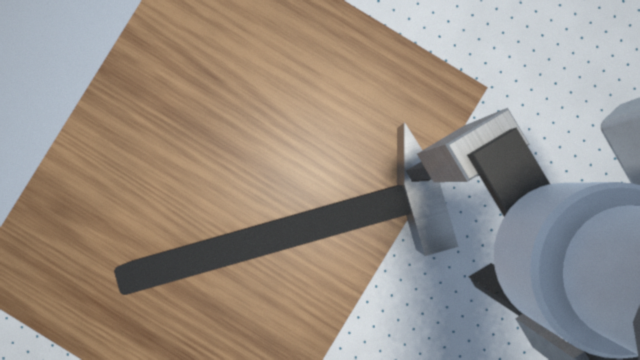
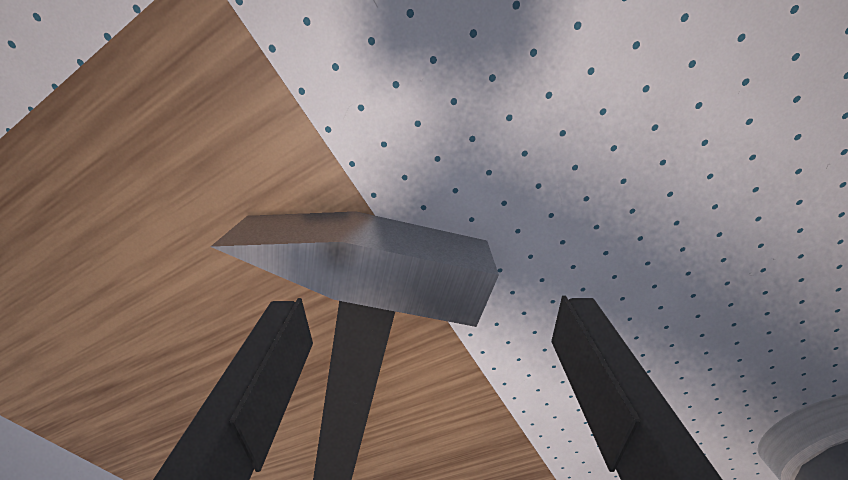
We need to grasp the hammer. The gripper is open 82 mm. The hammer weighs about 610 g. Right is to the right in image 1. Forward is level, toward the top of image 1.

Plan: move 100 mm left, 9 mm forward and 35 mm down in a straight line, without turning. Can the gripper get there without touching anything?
Yes
